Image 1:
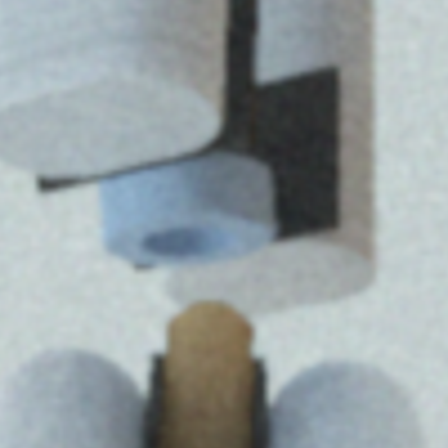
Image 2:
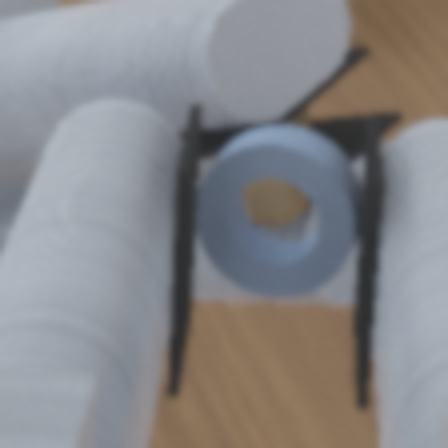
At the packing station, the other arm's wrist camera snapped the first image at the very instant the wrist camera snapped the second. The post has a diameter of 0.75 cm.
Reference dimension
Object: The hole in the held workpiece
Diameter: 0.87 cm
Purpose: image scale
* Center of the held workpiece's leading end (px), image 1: (188,241)
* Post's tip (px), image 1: (211,309)
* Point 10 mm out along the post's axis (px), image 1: (215,206)
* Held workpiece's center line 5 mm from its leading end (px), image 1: (185,188)
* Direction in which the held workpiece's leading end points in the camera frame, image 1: [0.05, 0.95, -0.31]
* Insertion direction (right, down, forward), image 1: [-0.05, 0.88, -0.46]
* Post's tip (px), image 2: (272,199)
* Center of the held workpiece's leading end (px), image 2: (286,200)
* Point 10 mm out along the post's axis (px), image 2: (269,240)
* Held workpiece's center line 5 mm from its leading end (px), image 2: (274,219)
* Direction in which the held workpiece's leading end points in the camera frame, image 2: [0.23, -0.24, 0.94]
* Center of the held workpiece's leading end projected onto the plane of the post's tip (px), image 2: (287,169)
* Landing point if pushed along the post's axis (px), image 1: (184,322)

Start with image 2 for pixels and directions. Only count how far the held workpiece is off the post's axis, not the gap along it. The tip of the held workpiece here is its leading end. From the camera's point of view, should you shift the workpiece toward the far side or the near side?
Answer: The far side

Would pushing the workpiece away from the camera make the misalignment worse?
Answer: No

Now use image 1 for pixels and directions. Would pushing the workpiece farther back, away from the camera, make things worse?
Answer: Yes

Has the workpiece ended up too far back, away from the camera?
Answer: Yes
